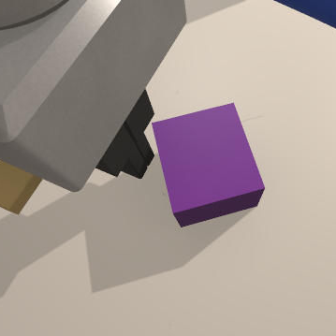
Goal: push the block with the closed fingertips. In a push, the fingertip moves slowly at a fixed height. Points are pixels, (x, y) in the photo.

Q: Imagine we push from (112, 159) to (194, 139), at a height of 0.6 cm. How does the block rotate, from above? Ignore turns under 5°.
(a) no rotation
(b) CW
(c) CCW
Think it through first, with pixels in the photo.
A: In the photo, it goes mostly right.
The center of mass is at (206, 166). Projected to the push's height, it's at (207, 173).
The push's line passes above the center of mass.
Pushing right, above the center of mass, turns it clockwise.
Answer: b
